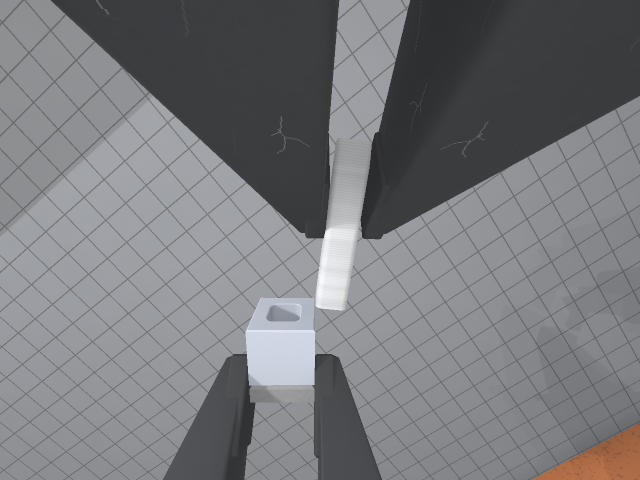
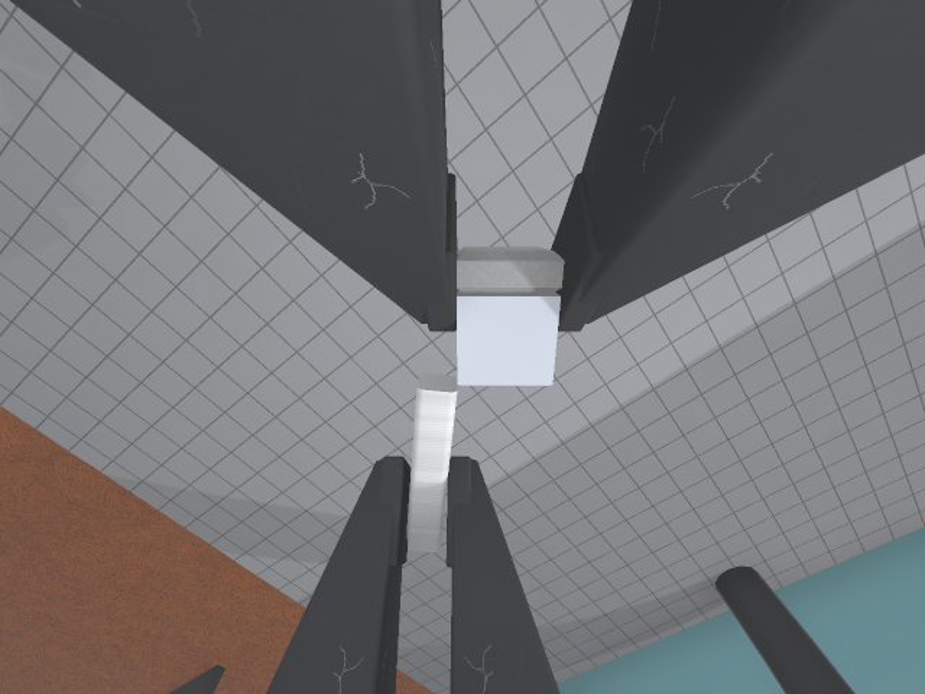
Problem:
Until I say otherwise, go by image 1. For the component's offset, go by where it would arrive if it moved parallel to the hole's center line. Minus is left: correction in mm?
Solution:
-13.0 mm
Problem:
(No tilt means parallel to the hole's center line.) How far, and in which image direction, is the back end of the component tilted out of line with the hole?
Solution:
6.1° to the right
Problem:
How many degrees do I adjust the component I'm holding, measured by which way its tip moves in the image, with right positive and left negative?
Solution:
6.1°
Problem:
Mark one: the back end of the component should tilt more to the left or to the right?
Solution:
left
